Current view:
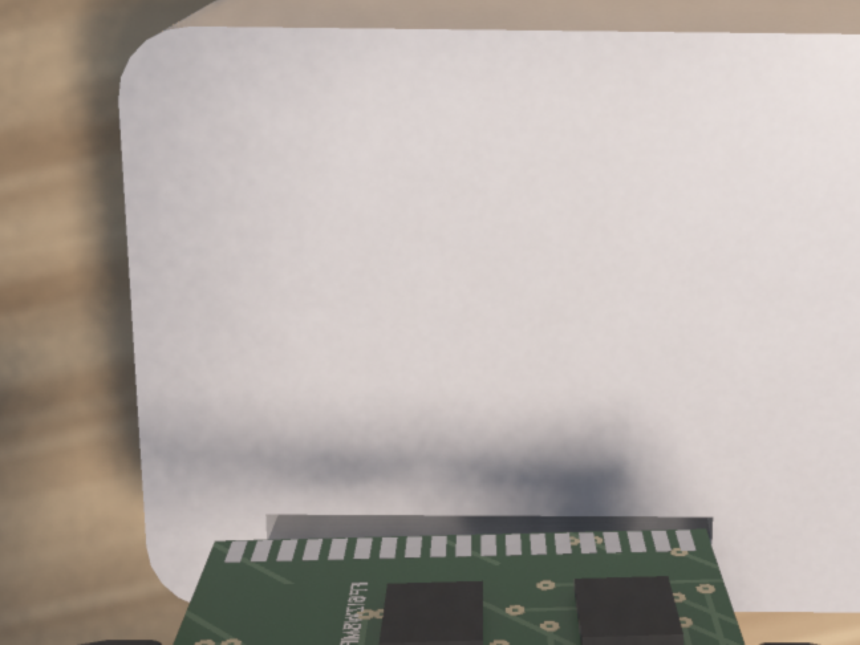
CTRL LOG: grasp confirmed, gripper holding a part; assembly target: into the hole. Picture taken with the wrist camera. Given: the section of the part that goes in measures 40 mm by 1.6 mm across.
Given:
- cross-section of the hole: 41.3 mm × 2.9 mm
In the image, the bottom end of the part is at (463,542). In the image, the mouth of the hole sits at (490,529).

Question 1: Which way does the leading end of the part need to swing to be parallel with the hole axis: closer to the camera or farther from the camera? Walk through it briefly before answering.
If it were straight, the part would be seen about 30° from end-on
It's seen about 26° from end-on
Its rear end leans 30 - 26 = 4° closer to the camera, so its leading end points farther from the camera
Answer: Closer
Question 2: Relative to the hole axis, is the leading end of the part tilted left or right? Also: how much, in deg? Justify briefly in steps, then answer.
Leading end at (463,542)
10 mm back along its center line: (461,603)
If it were straight, that would be at (453,610)
The difference has a component of 7.2 px right
At about 13.31 px/mm, that's 7.2 / 13.31 = 0.5 mm
Its rear end leans asin(0.5 / 10) = 3° that way, so its leading end points left
Answer: 3 degrees left
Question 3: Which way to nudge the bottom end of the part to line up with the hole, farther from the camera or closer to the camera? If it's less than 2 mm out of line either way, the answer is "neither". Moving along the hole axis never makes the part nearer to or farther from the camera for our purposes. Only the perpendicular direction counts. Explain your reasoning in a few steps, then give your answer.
Leading end at (463,542), hole at (490,529)
Gap along the axis ≈ 13.9 mm
Pushed straight in, it lands at (475,465)
Its miss has a component of 62.3 px closer to the camera
Scale that way ≈ 9.94 px/mm
Offset = 62.3 / 9.94 = 6.3 mm
Answer: Farther
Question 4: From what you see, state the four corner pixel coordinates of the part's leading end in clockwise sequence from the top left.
(216,539), (704,527), (703,545), (217,558)
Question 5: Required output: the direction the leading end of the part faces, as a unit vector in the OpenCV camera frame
[-0.08, -0.17, 0.98]
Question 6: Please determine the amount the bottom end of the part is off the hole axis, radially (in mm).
6.6
